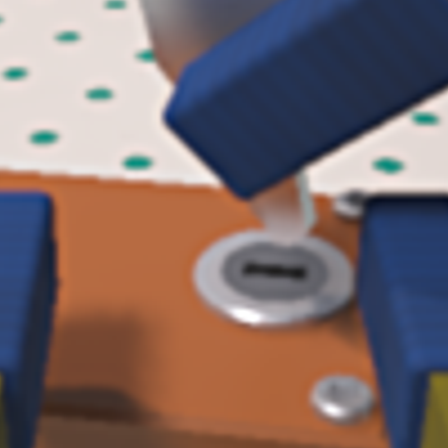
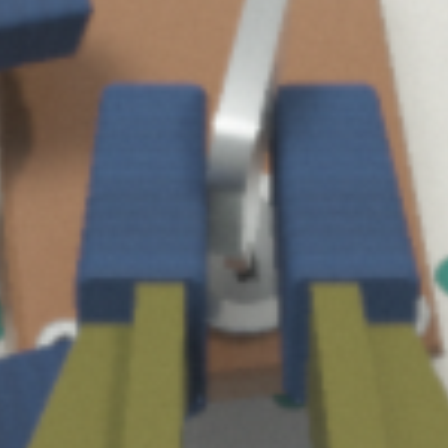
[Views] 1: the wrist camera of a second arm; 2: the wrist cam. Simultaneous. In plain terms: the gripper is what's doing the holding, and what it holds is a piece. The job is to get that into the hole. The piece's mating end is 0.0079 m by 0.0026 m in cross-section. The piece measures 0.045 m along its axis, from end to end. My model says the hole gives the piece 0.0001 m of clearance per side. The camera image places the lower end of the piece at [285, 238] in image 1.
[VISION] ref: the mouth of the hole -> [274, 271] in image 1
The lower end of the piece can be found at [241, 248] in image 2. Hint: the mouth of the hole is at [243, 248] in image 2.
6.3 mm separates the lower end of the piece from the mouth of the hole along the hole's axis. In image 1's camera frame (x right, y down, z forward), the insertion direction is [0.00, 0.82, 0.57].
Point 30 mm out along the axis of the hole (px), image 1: [285, 57]
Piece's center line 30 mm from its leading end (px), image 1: [244, 32]
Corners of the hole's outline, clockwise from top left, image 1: [244, 262], [307, 267], [305, 280], [241, 274]
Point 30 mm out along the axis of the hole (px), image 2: [302, 180]
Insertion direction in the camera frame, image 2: [-0.18, 0.28, 0.94]
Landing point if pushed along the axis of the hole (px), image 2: [231, 259]
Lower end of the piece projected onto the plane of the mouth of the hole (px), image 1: [283, 279]
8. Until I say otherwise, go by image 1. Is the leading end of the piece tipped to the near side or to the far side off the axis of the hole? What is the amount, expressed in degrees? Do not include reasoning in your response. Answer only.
Far side, 8°
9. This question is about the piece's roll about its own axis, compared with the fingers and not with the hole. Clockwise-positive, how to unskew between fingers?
-12°
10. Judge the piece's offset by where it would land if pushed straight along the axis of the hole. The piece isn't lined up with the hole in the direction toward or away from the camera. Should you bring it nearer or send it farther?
Farther
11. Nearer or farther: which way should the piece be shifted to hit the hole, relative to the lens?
Farther
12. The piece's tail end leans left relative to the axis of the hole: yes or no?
Yes
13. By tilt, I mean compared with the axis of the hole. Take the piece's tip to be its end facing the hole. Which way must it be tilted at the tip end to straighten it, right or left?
left
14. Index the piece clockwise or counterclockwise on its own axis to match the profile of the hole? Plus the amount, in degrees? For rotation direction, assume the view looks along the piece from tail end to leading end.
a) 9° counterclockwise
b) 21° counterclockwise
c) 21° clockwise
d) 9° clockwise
b
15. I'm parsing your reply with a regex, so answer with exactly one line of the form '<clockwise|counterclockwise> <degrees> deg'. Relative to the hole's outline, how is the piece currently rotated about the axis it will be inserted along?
clockwise 21 deg
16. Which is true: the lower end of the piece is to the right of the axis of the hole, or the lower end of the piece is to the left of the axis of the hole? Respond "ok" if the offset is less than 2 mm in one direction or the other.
ok
